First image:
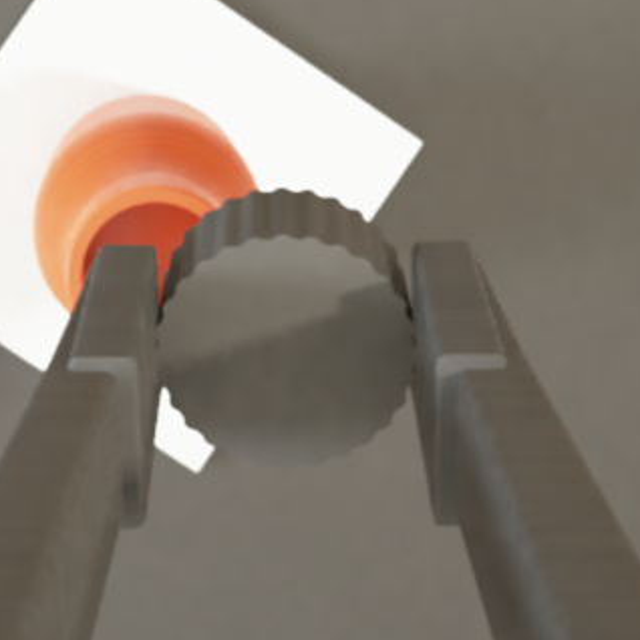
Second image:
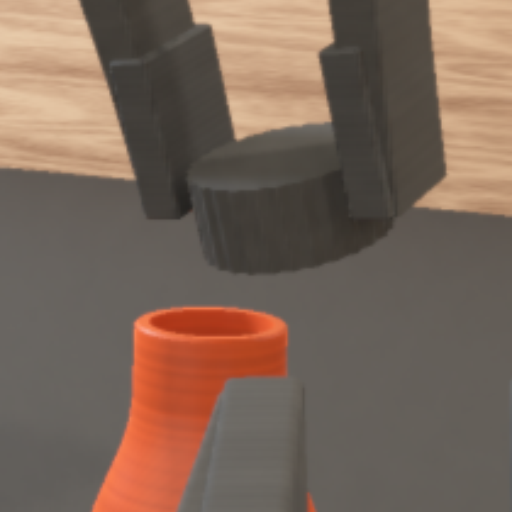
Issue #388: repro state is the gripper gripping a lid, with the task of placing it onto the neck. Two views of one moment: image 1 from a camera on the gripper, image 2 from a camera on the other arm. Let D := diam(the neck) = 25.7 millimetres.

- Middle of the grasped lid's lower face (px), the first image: [284, 298]
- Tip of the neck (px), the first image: [155, 275]
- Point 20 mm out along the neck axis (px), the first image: [159, 309]
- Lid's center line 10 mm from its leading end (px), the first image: [285, 337]
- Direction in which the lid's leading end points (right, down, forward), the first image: [0.04, -0.28, 0.96]
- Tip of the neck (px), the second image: [211, 322]
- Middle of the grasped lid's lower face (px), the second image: [299, 235]
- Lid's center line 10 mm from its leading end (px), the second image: [287, 178]
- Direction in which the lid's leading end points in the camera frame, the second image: [0.19, 0.95, 0.24]
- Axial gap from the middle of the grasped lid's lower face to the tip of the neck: 16.8 mm
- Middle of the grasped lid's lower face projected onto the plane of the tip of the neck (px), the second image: [295, 337]
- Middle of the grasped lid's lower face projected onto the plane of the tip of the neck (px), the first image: [270, 271]
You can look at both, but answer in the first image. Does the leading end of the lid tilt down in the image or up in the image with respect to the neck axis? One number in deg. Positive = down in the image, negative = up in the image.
-15
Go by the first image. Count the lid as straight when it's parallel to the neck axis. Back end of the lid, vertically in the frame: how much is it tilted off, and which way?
15°, down
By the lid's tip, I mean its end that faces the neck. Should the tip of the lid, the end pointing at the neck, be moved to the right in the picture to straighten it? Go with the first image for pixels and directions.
No
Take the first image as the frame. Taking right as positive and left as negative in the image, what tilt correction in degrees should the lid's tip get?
-6°
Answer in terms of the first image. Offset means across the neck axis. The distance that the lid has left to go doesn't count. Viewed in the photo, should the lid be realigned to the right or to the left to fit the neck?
Left
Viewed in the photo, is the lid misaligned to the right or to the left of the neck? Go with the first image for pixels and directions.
Right
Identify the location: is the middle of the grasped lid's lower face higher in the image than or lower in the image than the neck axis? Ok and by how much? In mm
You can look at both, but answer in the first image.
Higher, 0.4 mm
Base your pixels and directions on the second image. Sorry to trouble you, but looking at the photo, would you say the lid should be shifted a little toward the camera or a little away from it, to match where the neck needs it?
away
